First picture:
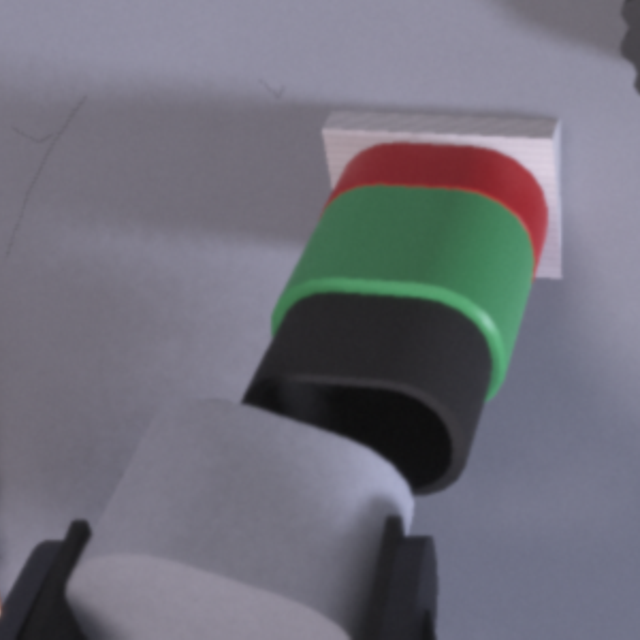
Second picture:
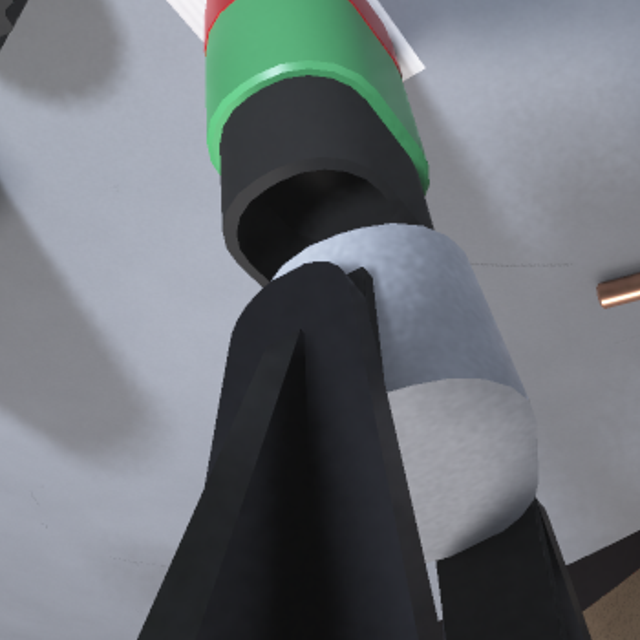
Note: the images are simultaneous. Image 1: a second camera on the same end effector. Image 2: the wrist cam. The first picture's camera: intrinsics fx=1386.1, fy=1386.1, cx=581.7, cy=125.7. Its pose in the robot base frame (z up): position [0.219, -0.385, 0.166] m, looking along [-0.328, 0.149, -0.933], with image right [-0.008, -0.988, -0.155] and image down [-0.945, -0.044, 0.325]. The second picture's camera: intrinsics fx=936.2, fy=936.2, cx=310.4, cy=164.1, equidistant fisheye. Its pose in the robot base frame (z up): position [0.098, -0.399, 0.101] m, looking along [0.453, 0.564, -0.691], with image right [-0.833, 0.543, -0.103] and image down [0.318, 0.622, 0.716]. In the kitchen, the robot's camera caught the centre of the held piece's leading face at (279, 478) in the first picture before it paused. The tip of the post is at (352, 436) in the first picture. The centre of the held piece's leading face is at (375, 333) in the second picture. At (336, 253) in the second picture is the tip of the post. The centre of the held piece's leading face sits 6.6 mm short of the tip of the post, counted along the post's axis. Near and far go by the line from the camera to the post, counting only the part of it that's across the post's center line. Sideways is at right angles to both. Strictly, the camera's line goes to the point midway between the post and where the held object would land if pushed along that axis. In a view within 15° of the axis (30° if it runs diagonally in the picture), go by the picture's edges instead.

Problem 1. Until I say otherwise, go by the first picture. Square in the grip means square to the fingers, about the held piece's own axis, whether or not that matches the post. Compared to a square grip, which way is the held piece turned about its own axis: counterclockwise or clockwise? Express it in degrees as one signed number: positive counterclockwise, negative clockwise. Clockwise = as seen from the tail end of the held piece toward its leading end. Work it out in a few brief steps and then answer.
Across its leading end, its midline runs from (147, 434) to (410, 522)
Square in the fingers, that would run from (150, 465) to (413, 492)
So it's rolled about 21° clockwise
=> -21
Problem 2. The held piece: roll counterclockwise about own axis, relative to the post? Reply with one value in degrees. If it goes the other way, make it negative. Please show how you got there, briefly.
Across its leading end, its midline runs from (147, 434) to (410, 522)
Matched to the post, that would run from (150, 466) to (412, 491)
So it's rolled about 21° clockwise
=> -21
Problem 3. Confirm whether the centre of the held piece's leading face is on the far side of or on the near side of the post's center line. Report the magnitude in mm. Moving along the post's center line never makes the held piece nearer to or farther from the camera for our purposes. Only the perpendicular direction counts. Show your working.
The first picture: leading end at (279, 478), post at (352, 436)
The second picture: leading end at (375, 333), post at (336, 253)
Let g be the gap along the axis, d the offset away from the first picture's camera, and s the offset to the right in the first picture
s ≈ -5.2 mm
In the first picture it looks 6.4 mm out along the axis: 0.75 g + 0.66 d + 0.02 s = 6.4
In the second picture it looks 2.4 mm across the axis (right is positive): 1.0 d - 0.02 s = 2.4
Solving: g = 6.7 mm, d = 2.3 mm
=> Far side, 2.3 mm
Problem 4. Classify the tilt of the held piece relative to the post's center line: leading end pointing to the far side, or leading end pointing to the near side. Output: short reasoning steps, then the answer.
If it were straight, the held piece would be seen about 51° from end-on
It's seen about 56° from end-on
Its tail end leans 56 - 51 = 5° to the far side, so its leading end points to the near side
=> Near side
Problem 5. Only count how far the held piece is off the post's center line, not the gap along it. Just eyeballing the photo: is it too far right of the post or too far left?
It's too far left.
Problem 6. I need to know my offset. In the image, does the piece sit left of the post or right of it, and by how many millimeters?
Left of it, 5.2 mm
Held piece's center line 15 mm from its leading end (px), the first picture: (227, 607)
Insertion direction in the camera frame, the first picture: [0.15, -0.54, 0.83]
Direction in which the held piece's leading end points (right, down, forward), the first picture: [0.16, -0.60, 0.78]
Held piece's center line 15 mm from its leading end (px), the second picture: (413, 457)
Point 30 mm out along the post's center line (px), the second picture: (380, 521)
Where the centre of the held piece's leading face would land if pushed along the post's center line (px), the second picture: (365, 284)
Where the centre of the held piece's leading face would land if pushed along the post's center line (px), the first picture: (300, 432)
